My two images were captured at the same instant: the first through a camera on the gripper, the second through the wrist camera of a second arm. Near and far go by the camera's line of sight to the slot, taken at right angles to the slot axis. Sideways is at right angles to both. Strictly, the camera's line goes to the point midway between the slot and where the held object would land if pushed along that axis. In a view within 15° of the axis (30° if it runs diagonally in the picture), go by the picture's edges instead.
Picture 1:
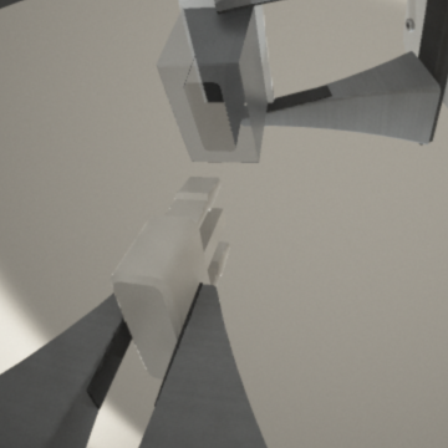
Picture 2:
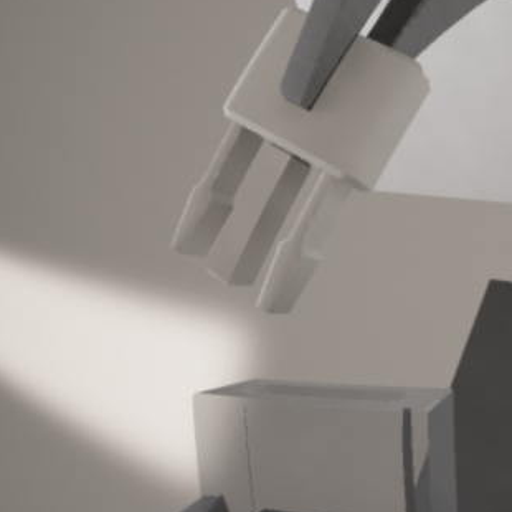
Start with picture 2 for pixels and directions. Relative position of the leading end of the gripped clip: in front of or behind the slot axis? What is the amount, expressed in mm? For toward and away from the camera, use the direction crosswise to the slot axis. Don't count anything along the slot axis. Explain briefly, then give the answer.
Picture 2: leading end at [228, 280], slot at [325, 392]
Picture 1: leading end at [210, 214], slot at [211, 119]
Let g be the gap along the axis, d the offset away from picture 2's camera, and s the offset to the right in picture 2
s ≈ -14.3 mm
In picture 2 it looks 16.3 mm out along the axis: 0.99 g + 0.15 d + 0.01 s = 16.3
In picture 1 it looks 4.9 mm across the axis (right is positive): -0.66 d - 0.75 s = 4.9
Solving: g = 15.3 mm, d = 8.8 mm
Answer: Behind, 8.8 mm
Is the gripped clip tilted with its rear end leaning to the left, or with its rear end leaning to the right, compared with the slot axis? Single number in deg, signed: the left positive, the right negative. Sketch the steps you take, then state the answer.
Leading end at [228, 280]
30 mm back along its center line: [322, 100]
If it were straight, that would be at [245, 85]
The difference has a component of 78.7 px to the right
At about 6.32 px/mm, that's 78.7 / 6.32 = 12.5 mm
Its rear end leans asin(12.5 / 30) = 25° that way, so its leading end points to the left
Answer: -25
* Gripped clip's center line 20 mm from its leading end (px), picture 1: [185, 265]
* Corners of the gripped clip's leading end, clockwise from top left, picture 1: [189, 176], [220, 177], [230, 249], [201, 247]
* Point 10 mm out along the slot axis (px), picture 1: [202, 153]
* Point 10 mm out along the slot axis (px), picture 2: [324, 319]
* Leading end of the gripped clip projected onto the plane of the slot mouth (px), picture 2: [229, 383]
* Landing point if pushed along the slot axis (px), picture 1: [219, 163]
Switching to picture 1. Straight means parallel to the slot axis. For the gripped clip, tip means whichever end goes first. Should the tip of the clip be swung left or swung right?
It should be swung left.
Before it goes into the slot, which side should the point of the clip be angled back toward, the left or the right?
It should be angled back toward the left.
